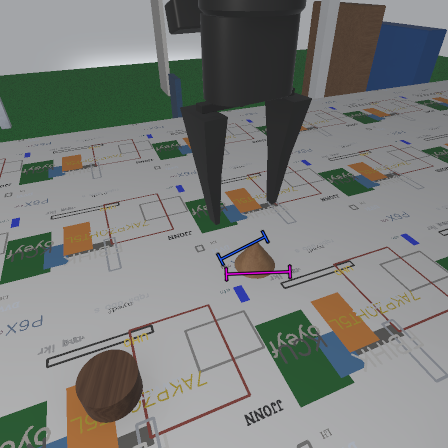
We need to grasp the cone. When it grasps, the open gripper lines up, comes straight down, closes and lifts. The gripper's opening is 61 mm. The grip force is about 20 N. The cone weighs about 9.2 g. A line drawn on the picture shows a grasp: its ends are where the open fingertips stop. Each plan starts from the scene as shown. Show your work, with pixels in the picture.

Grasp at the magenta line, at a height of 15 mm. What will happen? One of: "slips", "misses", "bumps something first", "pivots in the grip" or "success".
Open fingertips: (226, 274) and (289, 271)
Way in: clear.
Between the pads: nothing. They close 12 mm to the side of it.
Answer: misses

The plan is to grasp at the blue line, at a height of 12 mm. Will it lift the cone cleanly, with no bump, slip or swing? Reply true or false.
Open fingertips: (220, 259) and (265, 236)
Way in: clear.
The fingers overlap it by 3 mm from their tips.
They only catch its edge, so the first finger pushes it aside.
Answer: false
